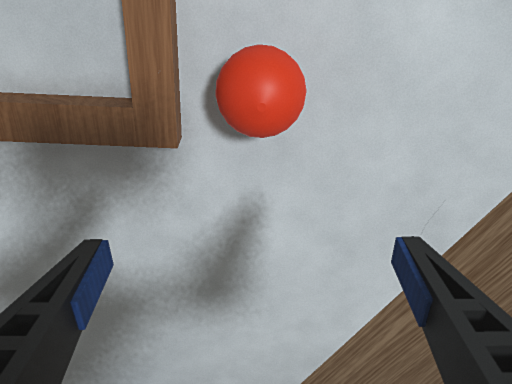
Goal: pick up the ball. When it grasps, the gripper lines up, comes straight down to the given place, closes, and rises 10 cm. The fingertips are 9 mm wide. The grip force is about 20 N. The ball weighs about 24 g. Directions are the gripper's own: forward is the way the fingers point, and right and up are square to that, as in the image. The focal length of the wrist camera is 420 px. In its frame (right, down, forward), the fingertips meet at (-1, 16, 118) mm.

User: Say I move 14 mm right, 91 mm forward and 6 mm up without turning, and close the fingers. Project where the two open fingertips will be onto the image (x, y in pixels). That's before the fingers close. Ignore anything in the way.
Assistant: (196, 117) and (367, 115)

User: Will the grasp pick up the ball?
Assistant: No

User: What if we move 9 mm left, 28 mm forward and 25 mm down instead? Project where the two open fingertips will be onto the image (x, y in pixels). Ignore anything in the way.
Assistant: (122, 257) and (337, 255)

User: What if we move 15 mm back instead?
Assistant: (93, 289) and (410, 286)
